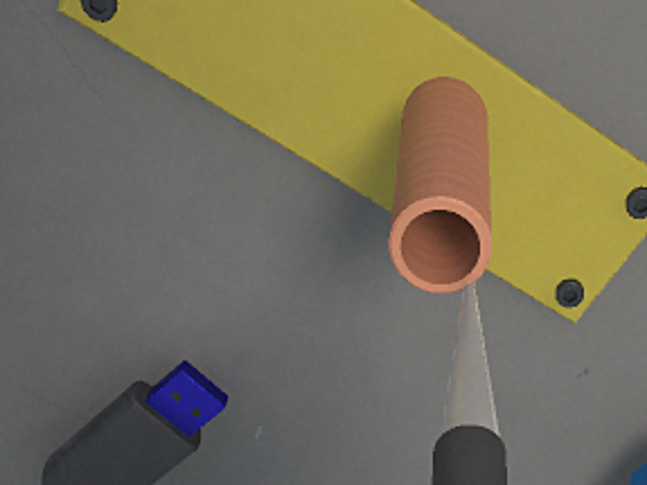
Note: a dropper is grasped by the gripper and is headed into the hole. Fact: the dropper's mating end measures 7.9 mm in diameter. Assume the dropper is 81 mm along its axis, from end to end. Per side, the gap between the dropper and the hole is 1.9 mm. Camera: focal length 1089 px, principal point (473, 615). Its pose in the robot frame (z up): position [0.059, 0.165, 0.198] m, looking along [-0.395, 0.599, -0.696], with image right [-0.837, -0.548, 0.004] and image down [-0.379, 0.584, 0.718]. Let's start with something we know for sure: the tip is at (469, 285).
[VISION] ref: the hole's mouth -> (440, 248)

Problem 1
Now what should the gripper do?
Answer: Shift the dropper 4 mm to the left and 6 mm toward the viewer. Then slide it straight in.
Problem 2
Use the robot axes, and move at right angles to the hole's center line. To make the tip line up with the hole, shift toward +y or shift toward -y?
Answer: -y
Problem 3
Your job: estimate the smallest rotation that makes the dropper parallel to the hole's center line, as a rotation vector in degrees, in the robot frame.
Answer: [0, 0, 0]
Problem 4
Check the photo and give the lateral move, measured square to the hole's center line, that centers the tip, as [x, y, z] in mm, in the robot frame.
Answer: [6.7, -2.7, 0.0]
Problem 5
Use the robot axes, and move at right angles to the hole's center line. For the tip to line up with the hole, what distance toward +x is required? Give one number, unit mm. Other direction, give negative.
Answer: 7
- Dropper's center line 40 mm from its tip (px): (469, 448)
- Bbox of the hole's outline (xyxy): [400, 209, 480, 284]
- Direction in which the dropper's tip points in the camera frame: [0.00, -0.72, 0.70]
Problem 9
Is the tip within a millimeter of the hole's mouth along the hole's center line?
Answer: Yes
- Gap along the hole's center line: 0 mm
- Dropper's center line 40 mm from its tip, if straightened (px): (469, 448)
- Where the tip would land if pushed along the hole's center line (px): (469, 285)
